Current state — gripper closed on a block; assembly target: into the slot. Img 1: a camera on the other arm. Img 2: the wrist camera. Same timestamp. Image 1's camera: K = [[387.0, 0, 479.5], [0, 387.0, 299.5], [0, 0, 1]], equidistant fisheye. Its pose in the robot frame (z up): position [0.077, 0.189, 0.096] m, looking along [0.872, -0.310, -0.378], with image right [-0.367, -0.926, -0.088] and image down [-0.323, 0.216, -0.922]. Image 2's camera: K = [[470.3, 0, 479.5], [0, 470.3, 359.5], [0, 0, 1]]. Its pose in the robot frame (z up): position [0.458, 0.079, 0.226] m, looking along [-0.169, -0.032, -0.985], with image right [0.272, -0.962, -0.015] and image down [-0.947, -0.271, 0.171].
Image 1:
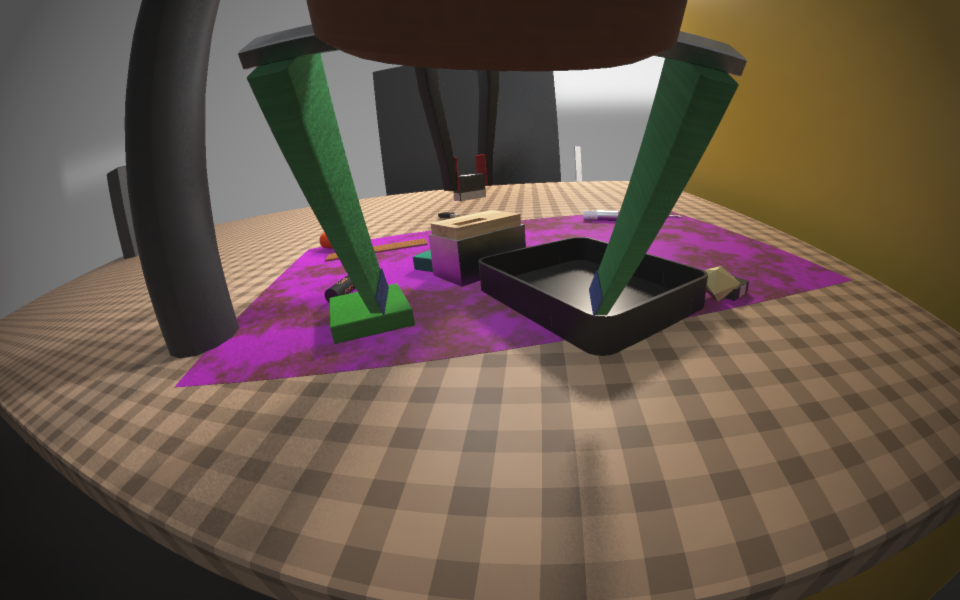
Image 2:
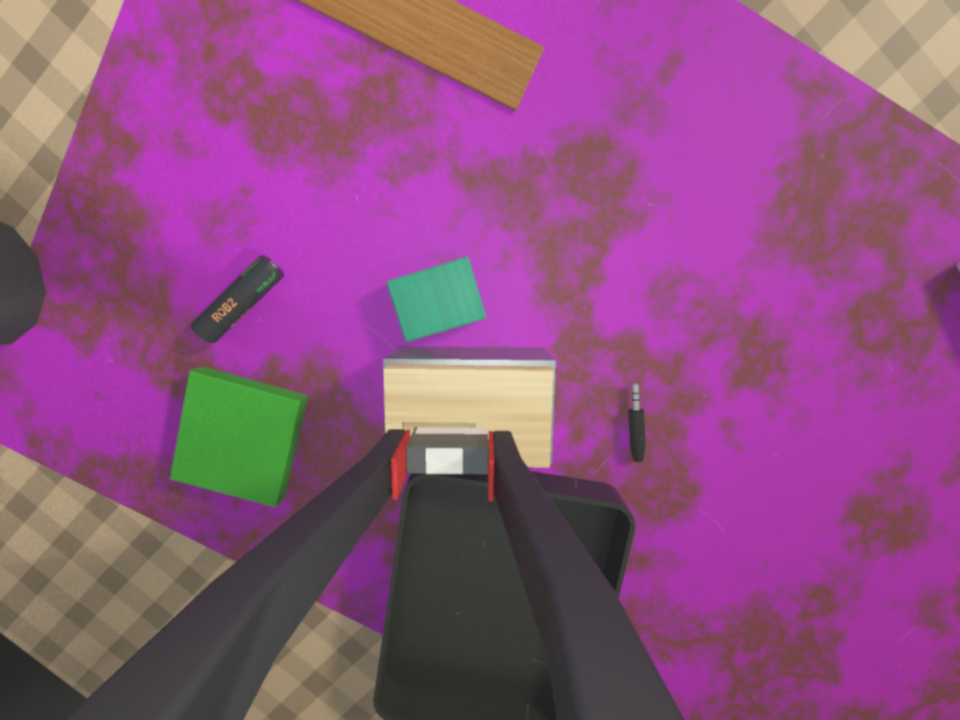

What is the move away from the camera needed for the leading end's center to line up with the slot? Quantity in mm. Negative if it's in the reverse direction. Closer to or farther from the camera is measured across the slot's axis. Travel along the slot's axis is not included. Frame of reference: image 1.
-8
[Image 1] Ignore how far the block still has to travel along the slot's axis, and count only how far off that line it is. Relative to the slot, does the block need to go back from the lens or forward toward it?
Forward toward the lens, 8 mm.
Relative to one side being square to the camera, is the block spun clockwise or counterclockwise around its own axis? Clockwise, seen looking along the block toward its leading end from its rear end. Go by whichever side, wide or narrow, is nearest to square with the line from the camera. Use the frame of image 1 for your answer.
Counterclockwise
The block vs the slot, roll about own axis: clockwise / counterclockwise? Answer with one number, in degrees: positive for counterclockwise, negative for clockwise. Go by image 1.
0
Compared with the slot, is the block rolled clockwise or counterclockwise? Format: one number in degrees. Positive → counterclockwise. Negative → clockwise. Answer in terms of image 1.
0
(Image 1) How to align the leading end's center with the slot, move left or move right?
Left
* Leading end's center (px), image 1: (470, 199)
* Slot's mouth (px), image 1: (469, 221)
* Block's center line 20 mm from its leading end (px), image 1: (468, 176)
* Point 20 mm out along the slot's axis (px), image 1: (467, 198)
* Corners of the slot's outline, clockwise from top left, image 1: (450, 224), (479, 217), (488, 219), (459, 225)
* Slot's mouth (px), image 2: (439, 437)
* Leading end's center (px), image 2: (451, 439)
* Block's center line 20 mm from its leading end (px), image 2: (447, 459)
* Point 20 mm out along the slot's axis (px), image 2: (433, 454)
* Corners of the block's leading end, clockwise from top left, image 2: (414, 426), (487, 427), (487, 451), (415, 450)
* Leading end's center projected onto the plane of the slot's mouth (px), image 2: (454, 424)
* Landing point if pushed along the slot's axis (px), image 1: (472, 219)
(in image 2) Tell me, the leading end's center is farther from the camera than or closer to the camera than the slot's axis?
Closer
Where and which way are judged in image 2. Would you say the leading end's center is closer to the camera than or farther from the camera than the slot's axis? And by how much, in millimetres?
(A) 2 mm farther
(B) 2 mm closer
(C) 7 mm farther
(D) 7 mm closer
D
